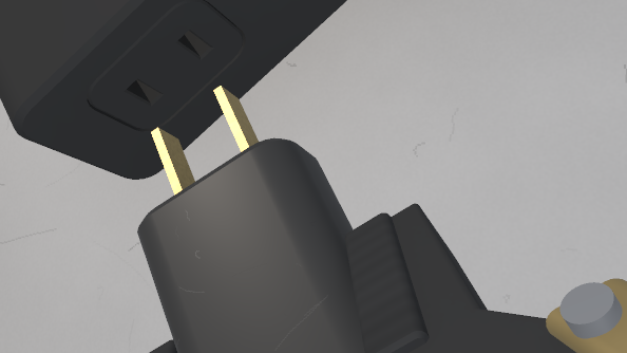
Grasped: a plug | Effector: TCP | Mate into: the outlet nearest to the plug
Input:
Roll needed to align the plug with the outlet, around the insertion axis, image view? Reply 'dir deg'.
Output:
ccw 2

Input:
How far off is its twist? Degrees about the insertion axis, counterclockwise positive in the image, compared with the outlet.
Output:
-2

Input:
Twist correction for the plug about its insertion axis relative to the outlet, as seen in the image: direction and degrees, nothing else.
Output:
counterclockwise 2°

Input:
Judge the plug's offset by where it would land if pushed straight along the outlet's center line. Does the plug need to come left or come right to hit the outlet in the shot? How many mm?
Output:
Right, 0.7 mm

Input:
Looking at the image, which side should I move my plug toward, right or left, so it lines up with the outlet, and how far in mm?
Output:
Right, 0.7 mm

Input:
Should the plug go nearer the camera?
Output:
No

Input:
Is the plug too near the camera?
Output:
Yes

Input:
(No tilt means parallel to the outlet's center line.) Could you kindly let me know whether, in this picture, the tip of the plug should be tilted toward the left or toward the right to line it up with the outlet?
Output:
The tip should be tilted toward the left.

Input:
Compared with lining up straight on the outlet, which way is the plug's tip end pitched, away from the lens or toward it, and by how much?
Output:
Toward the lens, 3°
